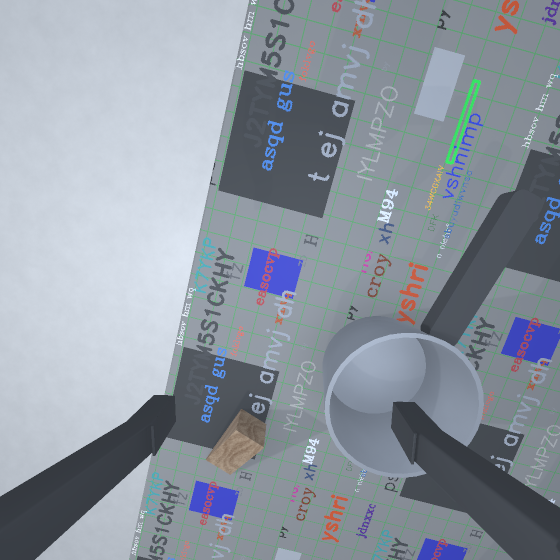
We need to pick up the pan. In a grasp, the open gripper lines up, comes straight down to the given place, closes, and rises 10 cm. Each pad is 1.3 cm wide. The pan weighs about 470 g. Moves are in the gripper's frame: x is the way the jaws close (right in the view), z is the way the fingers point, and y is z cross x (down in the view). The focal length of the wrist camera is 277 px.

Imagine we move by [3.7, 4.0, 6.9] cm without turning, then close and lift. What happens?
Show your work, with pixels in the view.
Open fingertips: [267, 402] and [403, 406]
Their height above the table: 7.3 cm
Way in: clear.
Between the pads: nothing. They close 0.6 cm short of it.
Answer: The fingers miss it, and close on air.

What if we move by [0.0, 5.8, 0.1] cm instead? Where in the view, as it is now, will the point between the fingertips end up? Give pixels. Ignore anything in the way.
[280, 518]

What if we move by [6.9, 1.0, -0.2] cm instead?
[438, 440]
